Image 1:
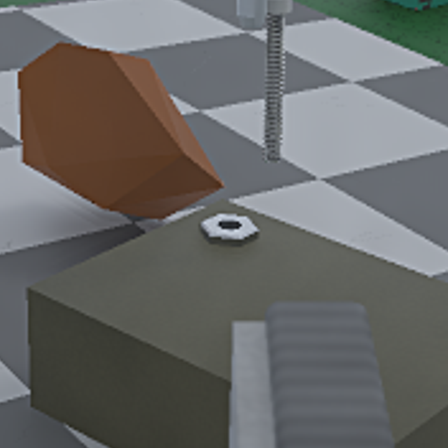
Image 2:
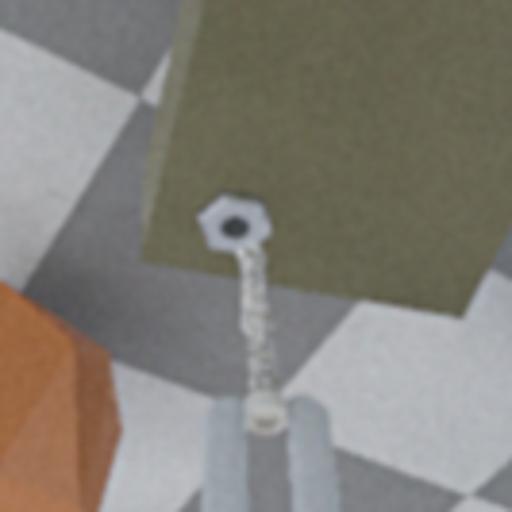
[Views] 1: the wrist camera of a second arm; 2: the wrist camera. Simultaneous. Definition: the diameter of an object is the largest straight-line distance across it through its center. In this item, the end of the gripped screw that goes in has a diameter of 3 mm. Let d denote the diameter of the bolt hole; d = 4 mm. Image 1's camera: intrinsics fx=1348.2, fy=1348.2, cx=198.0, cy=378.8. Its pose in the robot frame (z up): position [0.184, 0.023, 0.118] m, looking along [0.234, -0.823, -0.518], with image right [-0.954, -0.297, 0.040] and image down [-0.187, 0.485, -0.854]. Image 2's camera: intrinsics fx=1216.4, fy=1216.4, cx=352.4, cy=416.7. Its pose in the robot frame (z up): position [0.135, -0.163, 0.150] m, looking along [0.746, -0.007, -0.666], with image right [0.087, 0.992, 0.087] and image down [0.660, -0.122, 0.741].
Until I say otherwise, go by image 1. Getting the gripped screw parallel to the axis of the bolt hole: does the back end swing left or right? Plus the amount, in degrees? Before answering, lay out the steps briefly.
Tip at (272, 159)
20 mm back along its center line: (275, 36)
If it were straight, that would be at (281, 36)
The difference has a component of 6.1 px left
At about 6.61 px/mm, that's 6.1 / 6.61 = 0.9 mm
Its back end leans asin(0.9 / 20) = 3° that way, so its tip points right
Answer: right, 3°
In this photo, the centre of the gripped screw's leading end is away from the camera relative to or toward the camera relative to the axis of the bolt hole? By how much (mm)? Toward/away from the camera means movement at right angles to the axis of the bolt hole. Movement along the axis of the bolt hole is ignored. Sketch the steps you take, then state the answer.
Image 1: tip at (272, 159), bolt hole at (229, 224)
Image 2: tip at (250, 252), bolt hole at (235, 227)
Let g be the gap along the axis, d the offset away from image 1's camera, and s the offset to the right in image 1
s ≈ 6.3 mm
In image 1 it looks 10.6 mm out along the axis: 0.91 g + 0.42 d - 0.01 s = 10.6
In image 2 it looks 1.7 mm across the axis (right is positive): -0.93 d - 0.37 s = 1.7
Solving: g = 13.7 mm, d = -4.3 mm
Answer: toward, 4.3 mm
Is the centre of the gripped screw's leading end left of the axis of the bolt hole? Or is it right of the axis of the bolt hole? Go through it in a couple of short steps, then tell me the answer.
Tip at (272, 159), bolt hole at (229, 224)
Gap along the axis ≈ 13.7 mm
Pushed straight in, it lands at (266, 238)
Its miss has a component of 37.8 px right
Scale that way ≈ 6.03 px/mm
Offset = 37.8 / 6.03 = 6.3 mm
Answer: right
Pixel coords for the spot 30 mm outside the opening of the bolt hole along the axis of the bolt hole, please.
(239, 49)
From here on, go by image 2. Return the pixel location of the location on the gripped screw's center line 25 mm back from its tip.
(266, 410)
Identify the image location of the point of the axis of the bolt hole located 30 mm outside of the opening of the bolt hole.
(241, 393)
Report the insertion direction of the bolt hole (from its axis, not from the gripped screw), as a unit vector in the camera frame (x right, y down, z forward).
[-0.09, -0.74, 0.67]
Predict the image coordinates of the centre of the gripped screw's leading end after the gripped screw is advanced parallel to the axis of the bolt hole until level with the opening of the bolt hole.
(247, 181)
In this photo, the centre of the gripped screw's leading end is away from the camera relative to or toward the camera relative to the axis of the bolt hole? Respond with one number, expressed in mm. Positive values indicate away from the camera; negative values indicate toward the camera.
-7.4
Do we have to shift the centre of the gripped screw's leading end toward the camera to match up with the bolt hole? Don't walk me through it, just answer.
no
